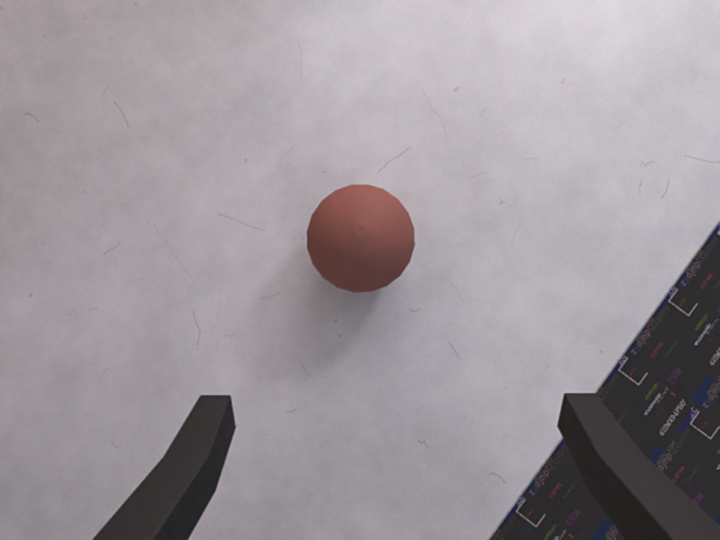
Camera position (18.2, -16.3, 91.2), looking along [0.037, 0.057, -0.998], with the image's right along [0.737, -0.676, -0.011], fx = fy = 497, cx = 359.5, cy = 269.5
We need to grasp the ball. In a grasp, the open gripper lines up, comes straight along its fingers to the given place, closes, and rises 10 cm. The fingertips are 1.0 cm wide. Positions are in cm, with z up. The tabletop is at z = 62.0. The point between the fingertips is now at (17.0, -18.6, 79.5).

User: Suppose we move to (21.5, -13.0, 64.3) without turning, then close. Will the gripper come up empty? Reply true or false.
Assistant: false
